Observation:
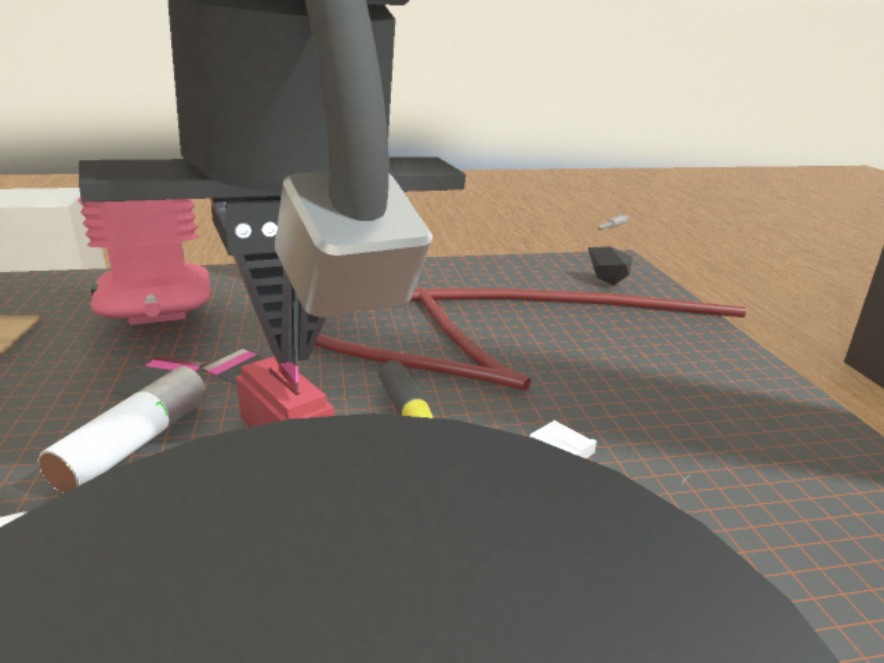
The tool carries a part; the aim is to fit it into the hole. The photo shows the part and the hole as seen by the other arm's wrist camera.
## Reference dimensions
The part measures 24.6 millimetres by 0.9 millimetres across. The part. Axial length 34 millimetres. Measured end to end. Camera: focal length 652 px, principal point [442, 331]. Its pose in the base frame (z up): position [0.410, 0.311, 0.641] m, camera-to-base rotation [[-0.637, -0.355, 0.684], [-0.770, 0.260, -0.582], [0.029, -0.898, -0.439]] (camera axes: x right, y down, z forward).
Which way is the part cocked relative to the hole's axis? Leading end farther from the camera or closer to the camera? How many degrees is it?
Closer, 8°
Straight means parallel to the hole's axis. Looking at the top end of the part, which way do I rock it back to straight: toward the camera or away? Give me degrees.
Toward the camera, 8°
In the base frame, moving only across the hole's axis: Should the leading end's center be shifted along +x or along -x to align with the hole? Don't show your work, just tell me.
+x
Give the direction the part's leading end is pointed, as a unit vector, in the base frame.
[-0.11, 0.10, -0.99]
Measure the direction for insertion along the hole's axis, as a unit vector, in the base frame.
[0.00, 0.00, -1.00]
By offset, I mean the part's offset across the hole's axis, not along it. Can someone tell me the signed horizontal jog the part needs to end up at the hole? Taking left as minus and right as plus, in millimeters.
-2.2 mm
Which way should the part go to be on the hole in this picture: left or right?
left
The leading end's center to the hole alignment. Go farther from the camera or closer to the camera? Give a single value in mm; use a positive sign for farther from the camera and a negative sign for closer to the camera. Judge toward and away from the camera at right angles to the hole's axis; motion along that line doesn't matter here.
5.3
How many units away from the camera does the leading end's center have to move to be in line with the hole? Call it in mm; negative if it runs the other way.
5.3
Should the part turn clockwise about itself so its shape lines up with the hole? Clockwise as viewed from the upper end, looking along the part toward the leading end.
No
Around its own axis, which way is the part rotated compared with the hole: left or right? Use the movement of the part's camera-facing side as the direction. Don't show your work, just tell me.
Left
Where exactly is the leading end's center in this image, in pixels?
[288, 380]
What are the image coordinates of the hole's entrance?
[282, 380]
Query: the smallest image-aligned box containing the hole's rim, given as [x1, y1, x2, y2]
[265, 366, 300, 395]
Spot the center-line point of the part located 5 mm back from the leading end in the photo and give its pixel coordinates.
[287, 368]
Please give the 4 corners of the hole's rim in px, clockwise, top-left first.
[265, 368], [269, 366], [300, 393], [296, 395]
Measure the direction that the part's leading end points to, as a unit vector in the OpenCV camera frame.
[-0.04, 0.95, 0.30]
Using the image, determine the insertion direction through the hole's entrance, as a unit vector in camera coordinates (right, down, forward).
[-0.03, 0.90, 0.44]
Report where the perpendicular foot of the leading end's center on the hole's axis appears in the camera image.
[281, 374]
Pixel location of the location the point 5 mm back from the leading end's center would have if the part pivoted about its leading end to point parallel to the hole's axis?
[287, 369]
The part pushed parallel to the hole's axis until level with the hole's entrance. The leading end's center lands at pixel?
[288, 386]
